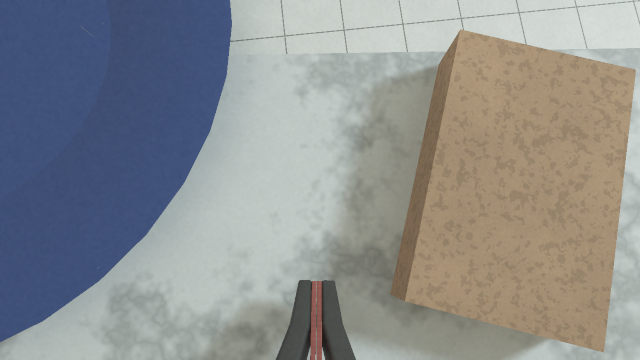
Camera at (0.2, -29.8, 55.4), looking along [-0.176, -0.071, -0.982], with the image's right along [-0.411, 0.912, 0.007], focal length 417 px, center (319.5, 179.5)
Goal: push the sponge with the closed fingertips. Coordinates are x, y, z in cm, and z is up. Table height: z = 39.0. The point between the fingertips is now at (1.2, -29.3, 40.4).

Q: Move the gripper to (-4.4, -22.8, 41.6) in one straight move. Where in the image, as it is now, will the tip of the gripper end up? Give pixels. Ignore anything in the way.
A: (565, 218)

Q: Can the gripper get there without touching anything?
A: No.
